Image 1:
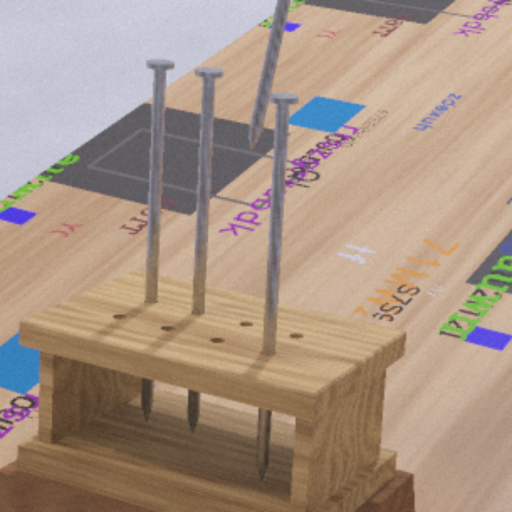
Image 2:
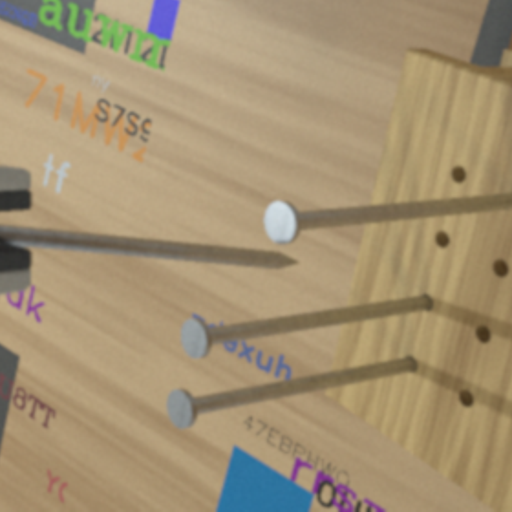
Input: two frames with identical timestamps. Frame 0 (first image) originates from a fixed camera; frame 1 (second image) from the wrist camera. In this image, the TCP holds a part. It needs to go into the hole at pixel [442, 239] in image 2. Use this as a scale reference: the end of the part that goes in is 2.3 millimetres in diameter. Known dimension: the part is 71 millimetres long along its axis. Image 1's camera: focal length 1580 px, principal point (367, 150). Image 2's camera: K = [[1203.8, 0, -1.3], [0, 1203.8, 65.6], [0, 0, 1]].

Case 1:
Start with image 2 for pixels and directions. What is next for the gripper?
Tilt the part's back end 9° toward the bottom of the picture, pivoting on its leading end. Move the part 0.0008 m toward the top of the picture and 0.0039 m away from the viewer. Then guide it straight in.
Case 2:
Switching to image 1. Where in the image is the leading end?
(251, 149)
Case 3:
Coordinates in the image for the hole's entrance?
(246, 324)
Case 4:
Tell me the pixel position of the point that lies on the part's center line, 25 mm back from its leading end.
(281, 12)
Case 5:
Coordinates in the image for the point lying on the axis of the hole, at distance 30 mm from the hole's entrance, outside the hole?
(255, 167)
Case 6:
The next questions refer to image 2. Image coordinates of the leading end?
(298, 262)
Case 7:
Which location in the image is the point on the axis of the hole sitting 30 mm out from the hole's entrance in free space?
(298, 255)
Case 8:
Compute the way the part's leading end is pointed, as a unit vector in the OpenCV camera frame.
[0.87, 0.15, 0.47]
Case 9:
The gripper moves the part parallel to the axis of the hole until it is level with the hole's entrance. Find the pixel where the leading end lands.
(464, 242)
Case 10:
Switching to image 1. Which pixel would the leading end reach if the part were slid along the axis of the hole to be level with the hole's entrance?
(241, 331)
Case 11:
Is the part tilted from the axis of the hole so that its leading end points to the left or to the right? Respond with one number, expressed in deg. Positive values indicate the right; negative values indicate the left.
-9
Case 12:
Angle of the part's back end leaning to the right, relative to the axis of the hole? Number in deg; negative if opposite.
9
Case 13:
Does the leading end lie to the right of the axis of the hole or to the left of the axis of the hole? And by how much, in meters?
left, 0.0008 m
